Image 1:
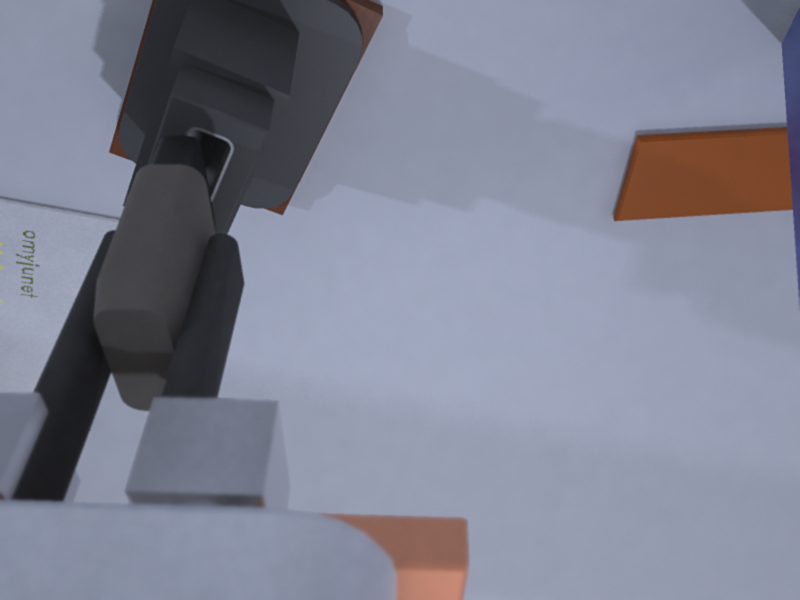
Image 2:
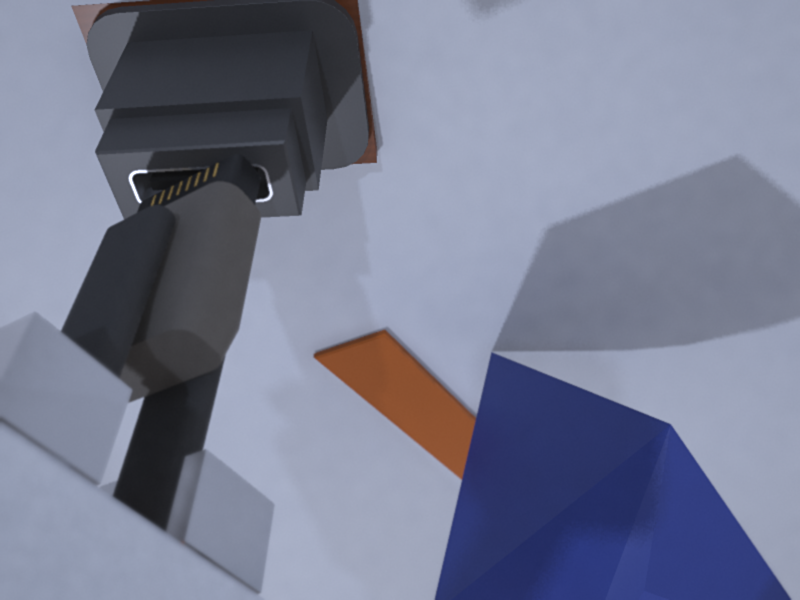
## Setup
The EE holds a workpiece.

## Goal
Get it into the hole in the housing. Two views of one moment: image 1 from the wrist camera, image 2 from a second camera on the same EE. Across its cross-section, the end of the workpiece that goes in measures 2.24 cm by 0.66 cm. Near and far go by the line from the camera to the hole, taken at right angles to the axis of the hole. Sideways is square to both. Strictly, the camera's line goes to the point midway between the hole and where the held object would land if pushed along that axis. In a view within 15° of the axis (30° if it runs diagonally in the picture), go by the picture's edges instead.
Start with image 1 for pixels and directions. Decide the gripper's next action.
Turn the workpiece 25° clockwise, as seen from its rear end. Then push it straight in.

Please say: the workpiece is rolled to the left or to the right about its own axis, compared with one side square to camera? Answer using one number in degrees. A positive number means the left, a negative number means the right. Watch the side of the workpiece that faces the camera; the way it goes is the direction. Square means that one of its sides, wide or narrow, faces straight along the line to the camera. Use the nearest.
21
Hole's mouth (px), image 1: (192, 186)
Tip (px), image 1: (190, 191)
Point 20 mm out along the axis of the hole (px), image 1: (170, 265)
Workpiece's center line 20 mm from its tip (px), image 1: (168, 271)
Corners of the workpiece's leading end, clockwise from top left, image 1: (158, 135), (199, 135), (219, 242), (182, 241)
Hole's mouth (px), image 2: (201, 186)
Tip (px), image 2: (199, 191)
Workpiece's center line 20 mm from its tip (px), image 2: (175, 274)
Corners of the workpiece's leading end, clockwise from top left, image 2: (136, 203), (240, 150), (264, 178), (162, 228)
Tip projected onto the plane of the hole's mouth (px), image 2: (201, 186)
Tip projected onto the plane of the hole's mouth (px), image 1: (192, 186)
